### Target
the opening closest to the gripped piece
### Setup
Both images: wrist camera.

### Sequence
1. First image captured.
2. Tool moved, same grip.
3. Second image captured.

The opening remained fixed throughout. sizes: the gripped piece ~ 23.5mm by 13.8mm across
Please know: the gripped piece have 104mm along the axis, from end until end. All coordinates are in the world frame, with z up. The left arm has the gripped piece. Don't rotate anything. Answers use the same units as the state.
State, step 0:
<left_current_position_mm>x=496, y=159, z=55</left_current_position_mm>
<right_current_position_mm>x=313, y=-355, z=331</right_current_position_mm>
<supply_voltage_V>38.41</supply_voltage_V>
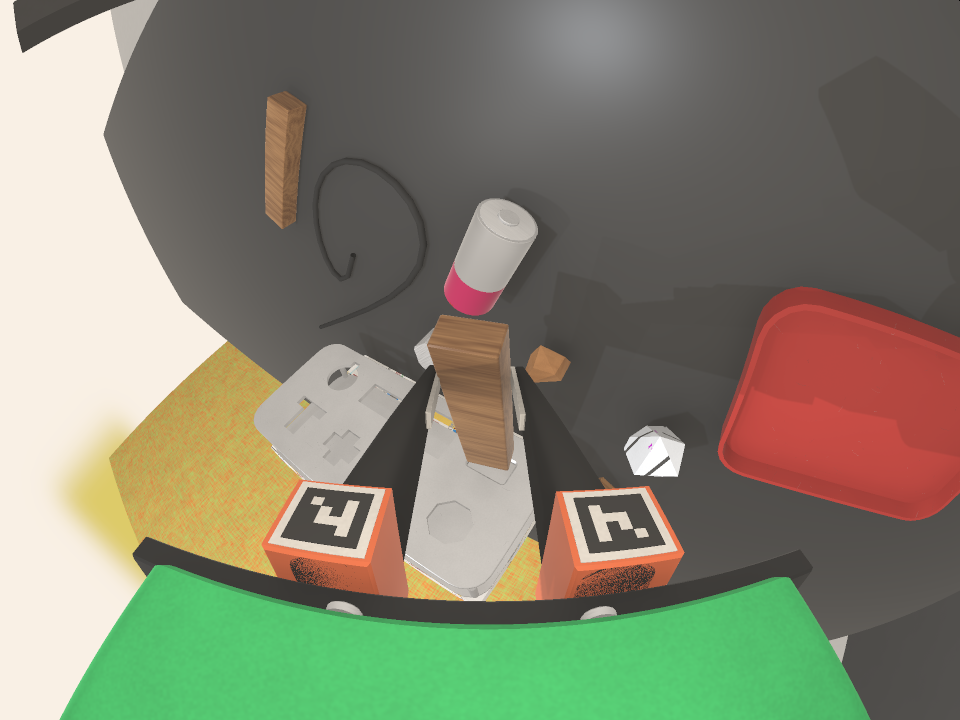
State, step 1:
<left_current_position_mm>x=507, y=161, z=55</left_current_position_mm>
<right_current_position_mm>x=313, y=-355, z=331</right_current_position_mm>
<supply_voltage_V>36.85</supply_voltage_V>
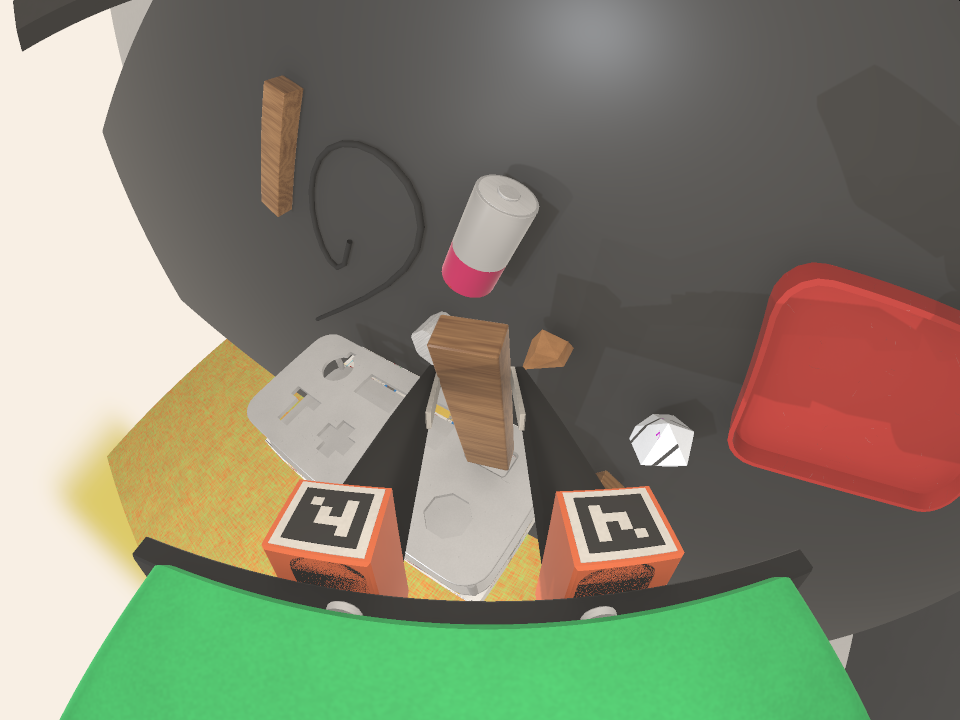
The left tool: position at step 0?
x=496, y=159, z=55

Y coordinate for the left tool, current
161

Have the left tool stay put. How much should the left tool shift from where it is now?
x=0, y=0, z=0
